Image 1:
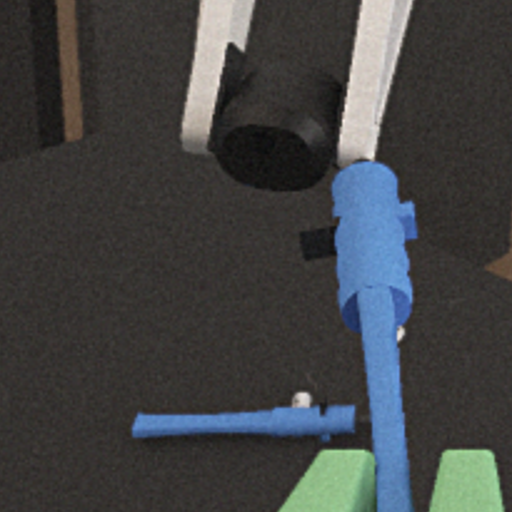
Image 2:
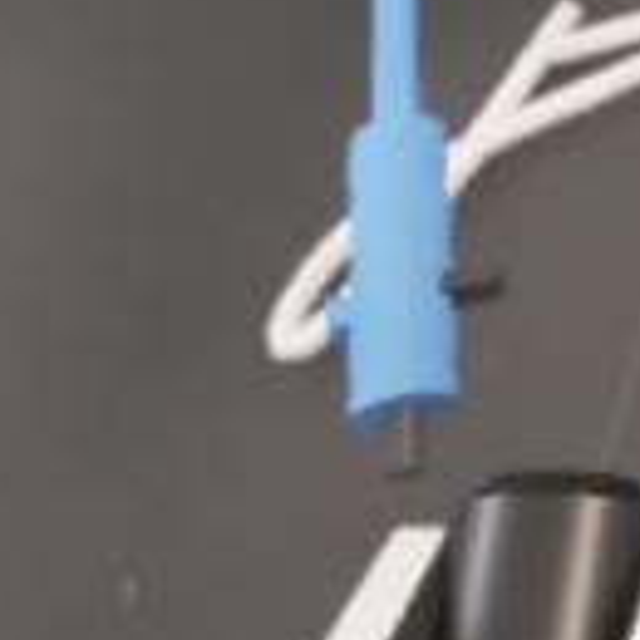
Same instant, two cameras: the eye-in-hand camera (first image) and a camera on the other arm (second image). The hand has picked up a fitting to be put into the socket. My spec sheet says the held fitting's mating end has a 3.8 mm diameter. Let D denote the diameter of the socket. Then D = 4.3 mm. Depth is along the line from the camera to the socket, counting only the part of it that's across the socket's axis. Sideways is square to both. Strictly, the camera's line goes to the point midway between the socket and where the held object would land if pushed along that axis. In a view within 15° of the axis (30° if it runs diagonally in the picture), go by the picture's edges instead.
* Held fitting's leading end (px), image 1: (362, 166)
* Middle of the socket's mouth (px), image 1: (261, 143)
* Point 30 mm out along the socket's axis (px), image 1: (194, 263)
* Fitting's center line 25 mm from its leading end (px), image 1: (373, 271)
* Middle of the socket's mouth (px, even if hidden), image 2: (570, 478)
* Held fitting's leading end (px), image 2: (405, 474)
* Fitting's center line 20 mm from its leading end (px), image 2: (401, 258)
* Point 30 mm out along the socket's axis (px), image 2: (623, 150)
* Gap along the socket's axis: 0.7 mm
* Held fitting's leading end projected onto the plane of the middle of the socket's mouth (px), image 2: (403, 482)
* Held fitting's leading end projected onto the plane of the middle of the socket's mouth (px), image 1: (363, 164)
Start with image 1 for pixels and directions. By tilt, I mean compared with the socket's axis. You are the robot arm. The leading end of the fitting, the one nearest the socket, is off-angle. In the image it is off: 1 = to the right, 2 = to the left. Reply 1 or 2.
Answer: 2
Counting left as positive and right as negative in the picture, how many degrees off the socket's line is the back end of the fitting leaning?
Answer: -15°
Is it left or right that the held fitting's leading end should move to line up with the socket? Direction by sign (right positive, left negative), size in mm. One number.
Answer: -15.6
